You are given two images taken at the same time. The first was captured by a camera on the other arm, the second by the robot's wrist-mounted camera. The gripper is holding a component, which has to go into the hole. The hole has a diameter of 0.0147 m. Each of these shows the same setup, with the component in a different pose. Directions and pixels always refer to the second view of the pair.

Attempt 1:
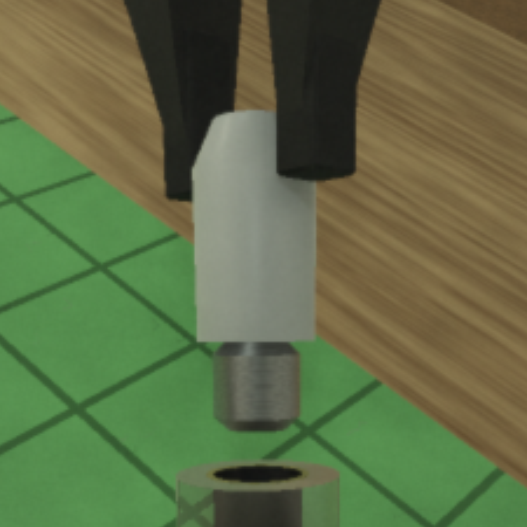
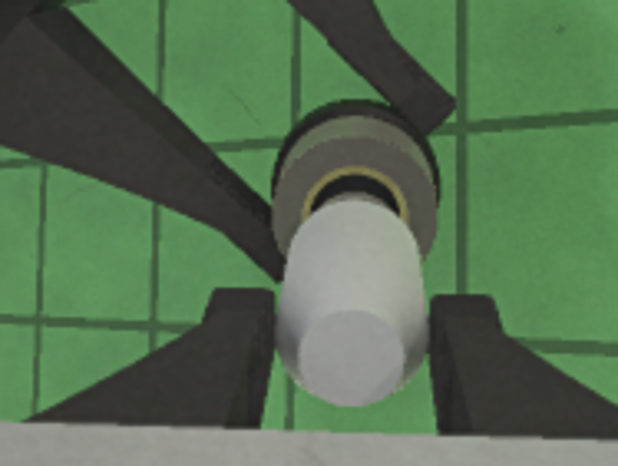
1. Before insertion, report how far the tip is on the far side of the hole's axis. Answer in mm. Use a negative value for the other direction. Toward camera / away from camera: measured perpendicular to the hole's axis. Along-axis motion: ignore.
0.0
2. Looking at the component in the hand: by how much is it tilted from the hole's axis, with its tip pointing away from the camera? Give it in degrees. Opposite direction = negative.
0

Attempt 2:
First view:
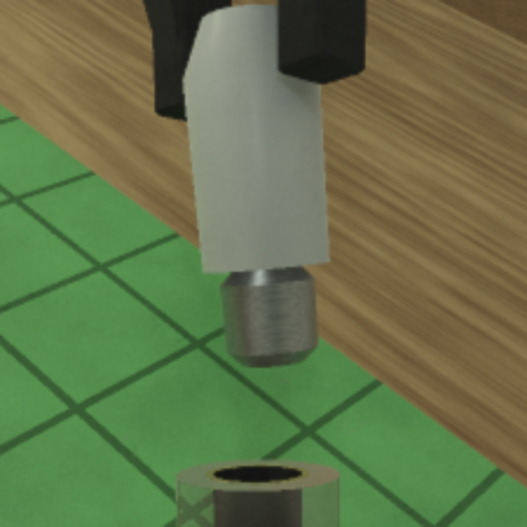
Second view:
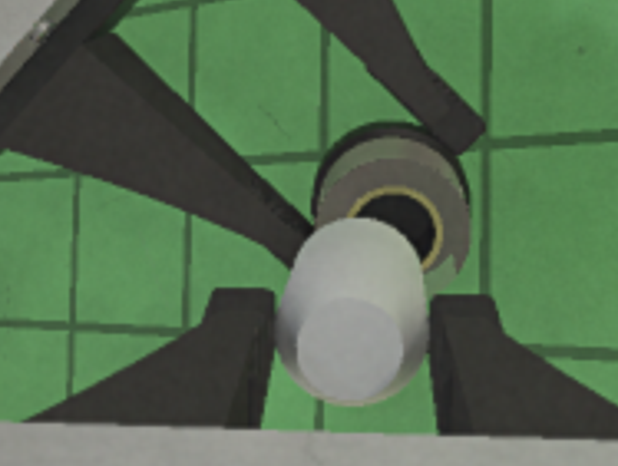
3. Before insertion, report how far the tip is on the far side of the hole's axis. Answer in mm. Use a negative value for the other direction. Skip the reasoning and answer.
-2.0
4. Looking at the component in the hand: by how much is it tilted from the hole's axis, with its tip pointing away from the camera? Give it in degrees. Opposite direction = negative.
7
